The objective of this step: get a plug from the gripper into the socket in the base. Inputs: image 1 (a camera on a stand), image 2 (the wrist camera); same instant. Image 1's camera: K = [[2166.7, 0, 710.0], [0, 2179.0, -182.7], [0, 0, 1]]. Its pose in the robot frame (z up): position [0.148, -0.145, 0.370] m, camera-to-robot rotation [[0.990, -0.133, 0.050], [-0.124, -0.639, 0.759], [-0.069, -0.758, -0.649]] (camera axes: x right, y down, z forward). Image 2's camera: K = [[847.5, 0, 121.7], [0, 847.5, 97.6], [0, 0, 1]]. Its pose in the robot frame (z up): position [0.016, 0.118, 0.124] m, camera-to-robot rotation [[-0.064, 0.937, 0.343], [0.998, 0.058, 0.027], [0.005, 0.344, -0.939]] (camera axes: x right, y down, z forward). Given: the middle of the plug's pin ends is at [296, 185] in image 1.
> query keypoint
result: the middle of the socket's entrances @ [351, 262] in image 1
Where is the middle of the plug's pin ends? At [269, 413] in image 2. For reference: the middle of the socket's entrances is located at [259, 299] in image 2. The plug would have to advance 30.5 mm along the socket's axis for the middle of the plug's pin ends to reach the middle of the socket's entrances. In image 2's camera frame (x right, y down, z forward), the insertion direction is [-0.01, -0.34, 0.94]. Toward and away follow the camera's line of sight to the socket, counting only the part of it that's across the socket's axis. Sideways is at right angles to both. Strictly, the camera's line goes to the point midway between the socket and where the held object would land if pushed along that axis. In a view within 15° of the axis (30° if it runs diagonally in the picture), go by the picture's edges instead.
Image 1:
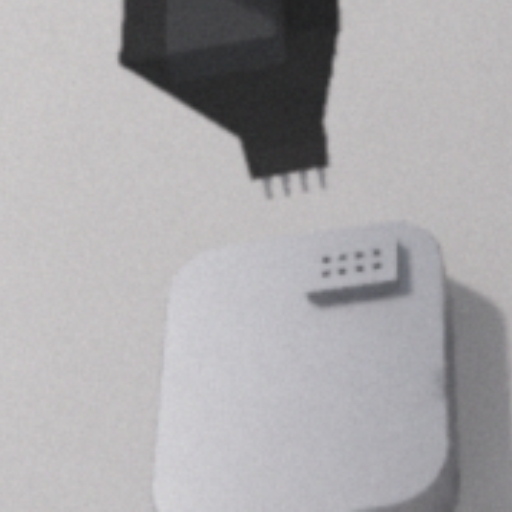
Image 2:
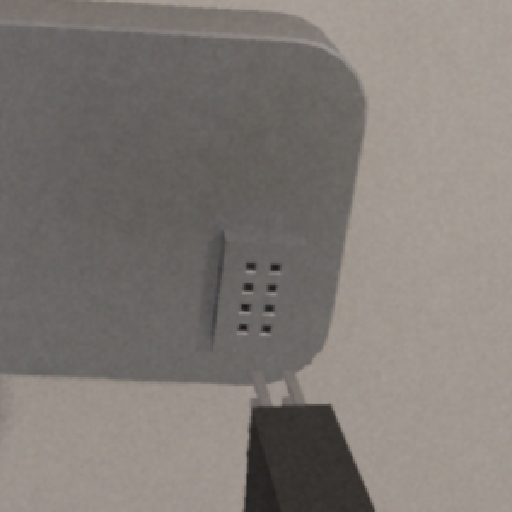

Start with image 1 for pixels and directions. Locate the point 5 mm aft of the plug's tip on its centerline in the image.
[292, 168]

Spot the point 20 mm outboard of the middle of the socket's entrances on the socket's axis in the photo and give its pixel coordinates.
[333, 199]

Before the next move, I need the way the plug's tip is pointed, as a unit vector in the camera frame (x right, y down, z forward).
[0.07, 0.79, 0.61]

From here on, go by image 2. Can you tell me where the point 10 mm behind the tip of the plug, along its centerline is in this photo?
[291, 484]

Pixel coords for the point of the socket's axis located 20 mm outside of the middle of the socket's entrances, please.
[284, 390]

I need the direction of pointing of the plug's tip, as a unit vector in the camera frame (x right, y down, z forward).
[-0.06, -0.35, 0.93]

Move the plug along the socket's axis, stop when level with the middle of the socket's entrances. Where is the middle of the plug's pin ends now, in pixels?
[233, 266]

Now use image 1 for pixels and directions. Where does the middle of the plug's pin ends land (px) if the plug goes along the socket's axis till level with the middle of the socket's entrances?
[325, 283]

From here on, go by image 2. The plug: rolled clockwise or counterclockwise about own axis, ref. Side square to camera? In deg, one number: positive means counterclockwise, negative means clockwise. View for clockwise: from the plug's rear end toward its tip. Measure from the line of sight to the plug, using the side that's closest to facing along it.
-17.8

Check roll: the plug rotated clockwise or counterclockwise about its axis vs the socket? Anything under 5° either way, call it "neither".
neither

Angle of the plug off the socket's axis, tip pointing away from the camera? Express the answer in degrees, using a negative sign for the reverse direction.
-1.2

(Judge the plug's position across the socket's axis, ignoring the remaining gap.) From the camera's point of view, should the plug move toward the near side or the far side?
Toward the far side.

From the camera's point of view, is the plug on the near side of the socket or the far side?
The near side.
